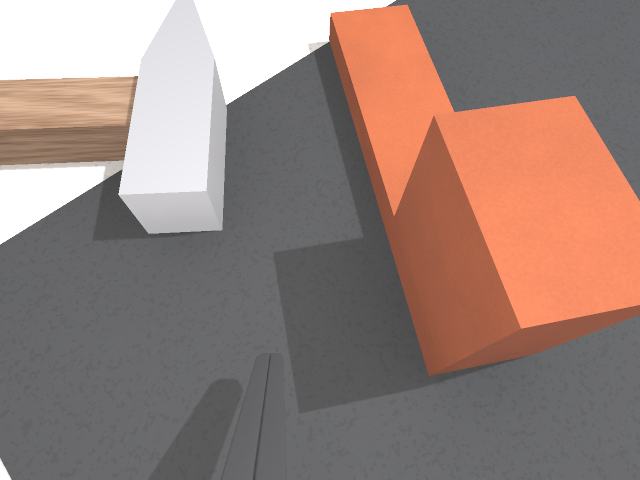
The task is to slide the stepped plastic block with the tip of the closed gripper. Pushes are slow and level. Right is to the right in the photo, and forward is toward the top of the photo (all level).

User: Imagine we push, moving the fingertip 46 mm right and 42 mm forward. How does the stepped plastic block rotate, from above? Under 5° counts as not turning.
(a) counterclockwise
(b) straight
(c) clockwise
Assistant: b
